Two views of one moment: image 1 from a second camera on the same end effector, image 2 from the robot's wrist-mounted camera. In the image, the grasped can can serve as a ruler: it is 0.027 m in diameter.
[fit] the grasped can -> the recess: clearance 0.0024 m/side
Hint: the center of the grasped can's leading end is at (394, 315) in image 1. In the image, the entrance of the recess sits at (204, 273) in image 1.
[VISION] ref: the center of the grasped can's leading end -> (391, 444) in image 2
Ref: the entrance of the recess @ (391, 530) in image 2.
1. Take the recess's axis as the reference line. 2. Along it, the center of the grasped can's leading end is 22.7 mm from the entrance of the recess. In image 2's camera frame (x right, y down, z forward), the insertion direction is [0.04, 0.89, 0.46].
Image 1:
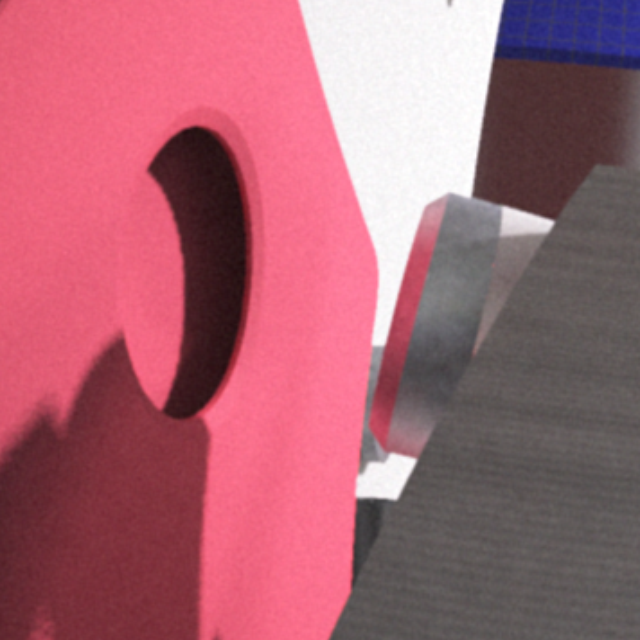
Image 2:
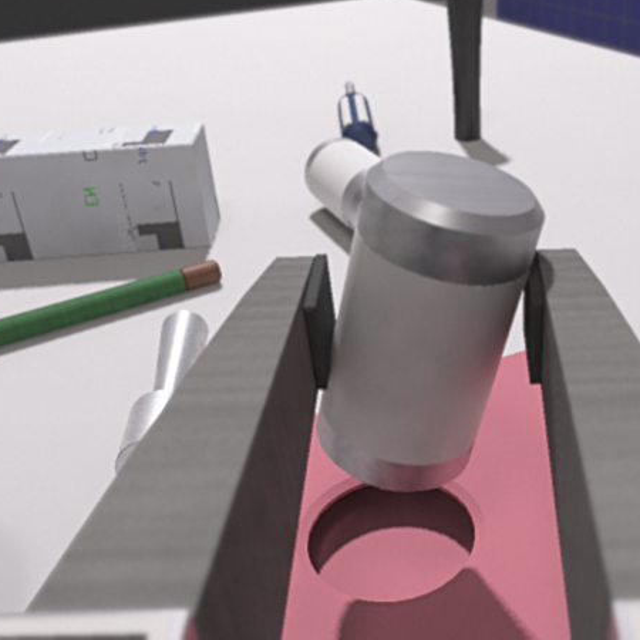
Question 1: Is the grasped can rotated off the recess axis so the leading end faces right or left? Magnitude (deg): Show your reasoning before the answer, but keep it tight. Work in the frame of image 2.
Leading end at (391, 444)
30 mm back along its center line: (430, 295)
If it were straight, that would be at (379, 291)
The difference has a component of 50.7 px right
At about 6.41 px/mm, that's 50.7 / 6.41 = 7.9 mm
Its tail end leans asin(7.9 / 30) = 15° that way, so its leading end points left
Answer: left, 15°
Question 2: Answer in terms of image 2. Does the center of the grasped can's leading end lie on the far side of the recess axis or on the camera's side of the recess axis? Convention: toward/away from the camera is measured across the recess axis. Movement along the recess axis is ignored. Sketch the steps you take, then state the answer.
Image 2: leading end at (391, 444), recess at (391, 530)
Image 1: leading end at (394, 315), recess at (204, 273)
Let g be the gap along the axis, d the offset away from image 2's camera, and s the offset to the right in image 2
s ≈ 1.4 mm
In image 2 it looks 14.1 mm out along the axis: 0.72 g + 0.7 d = 14.1
In image 1 it looks 3.3 mm across the axis (down is positive): -0.71 d + 0.71 s = 3.3
Solving: g = 22.7 mm, d = -3.2 mm
Answer: camera's side
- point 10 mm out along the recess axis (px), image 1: (285, 277)
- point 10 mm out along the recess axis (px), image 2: (387, 489)
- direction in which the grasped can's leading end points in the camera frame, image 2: [-0.23, 0.87, 0.45]
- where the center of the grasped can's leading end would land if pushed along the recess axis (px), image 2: (399, 542)
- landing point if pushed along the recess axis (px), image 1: (198, 304)
